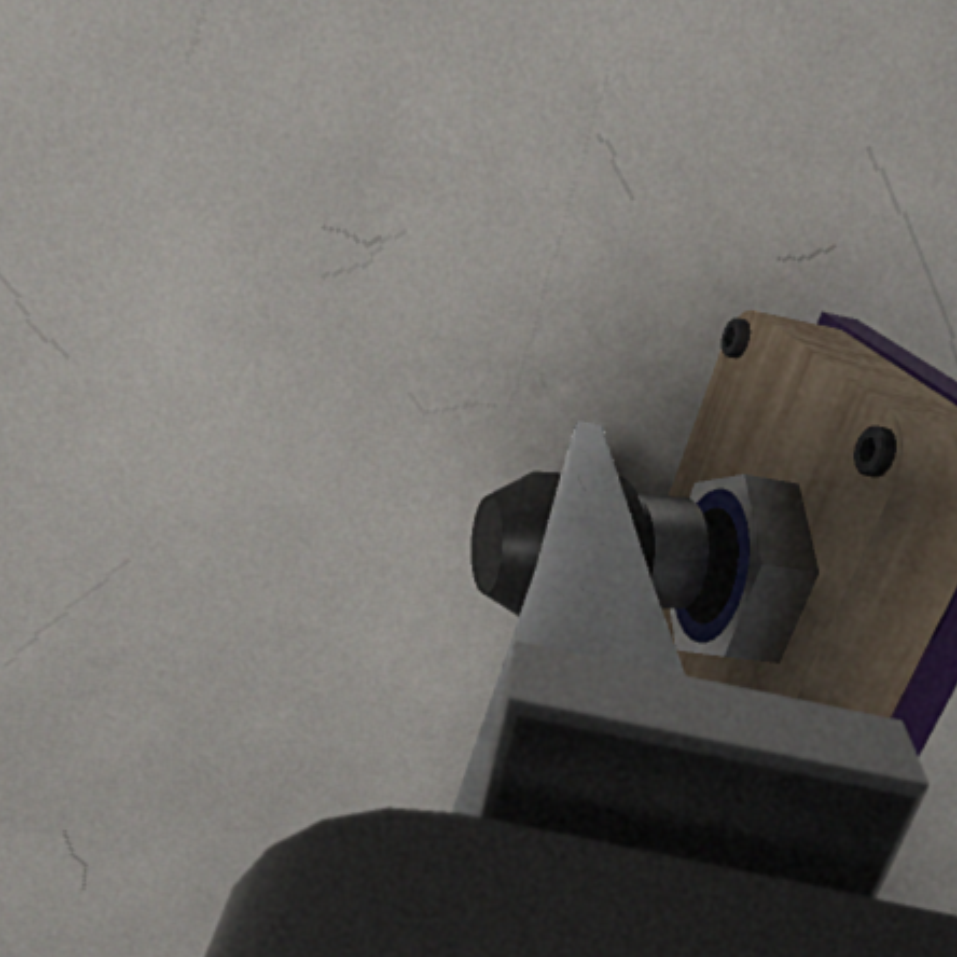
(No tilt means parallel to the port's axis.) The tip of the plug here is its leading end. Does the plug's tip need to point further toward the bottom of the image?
Yes
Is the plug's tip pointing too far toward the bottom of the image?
No
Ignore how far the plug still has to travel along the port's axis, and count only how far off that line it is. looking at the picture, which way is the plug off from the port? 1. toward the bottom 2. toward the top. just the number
2
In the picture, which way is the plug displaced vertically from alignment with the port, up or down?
Up
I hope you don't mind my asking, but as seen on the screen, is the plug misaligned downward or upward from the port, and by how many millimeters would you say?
Upward, 1.5 mm
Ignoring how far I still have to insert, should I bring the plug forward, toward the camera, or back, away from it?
I should bring it forward.
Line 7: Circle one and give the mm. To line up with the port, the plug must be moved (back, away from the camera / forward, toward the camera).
Forward, toward the camera, 3.5 mm
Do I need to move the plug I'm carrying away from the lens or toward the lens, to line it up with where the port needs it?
I need to move it toward the lens.
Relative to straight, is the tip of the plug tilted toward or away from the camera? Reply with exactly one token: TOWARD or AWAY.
AWAY
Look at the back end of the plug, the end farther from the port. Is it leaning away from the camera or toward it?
Toward it
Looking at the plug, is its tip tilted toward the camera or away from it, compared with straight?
away
